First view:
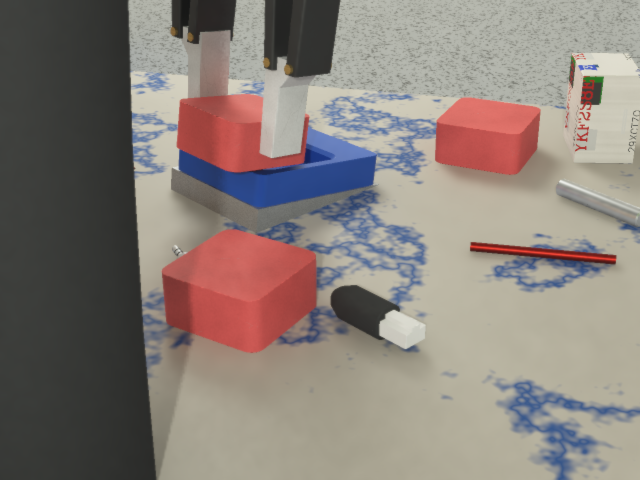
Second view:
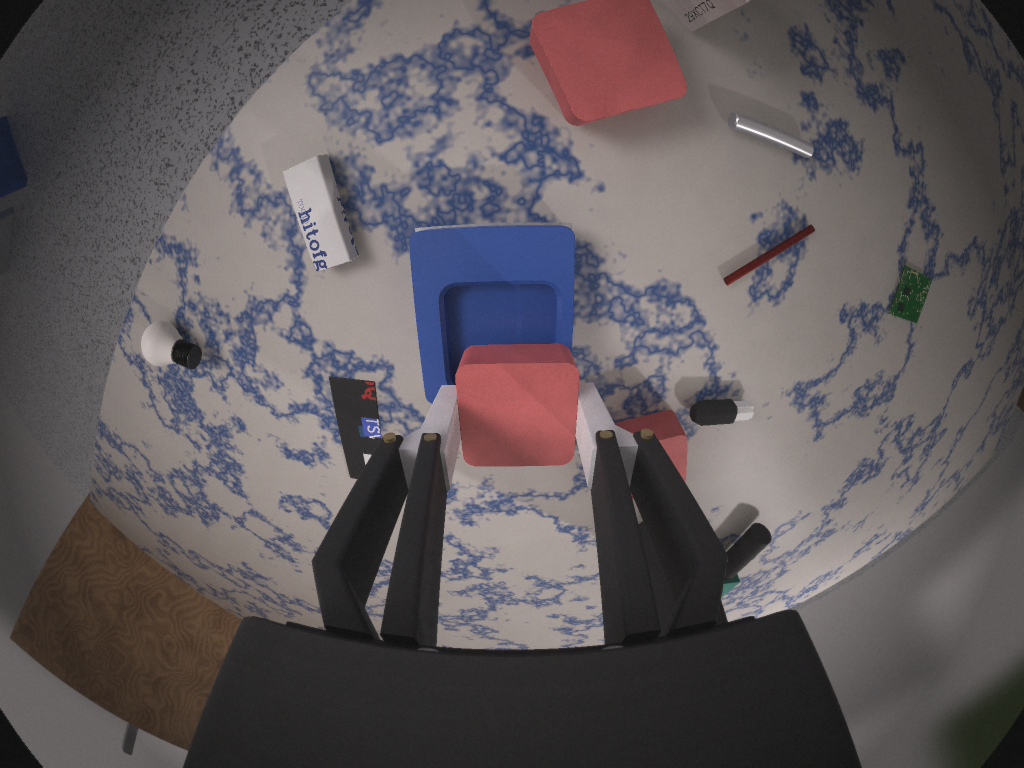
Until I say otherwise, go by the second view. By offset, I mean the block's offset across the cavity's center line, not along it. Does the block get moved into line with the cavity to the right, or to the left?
left

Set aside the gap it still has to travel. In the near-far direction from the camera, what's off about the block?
It's too far from the camera.

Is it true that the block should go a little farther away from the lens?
No

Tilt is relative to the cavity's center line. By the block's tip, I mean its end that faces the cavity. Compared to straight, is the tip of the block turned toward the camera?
No

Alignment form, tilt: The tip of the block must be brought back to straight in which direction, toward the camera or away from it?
The tip must be brought back 2° toward the camera.
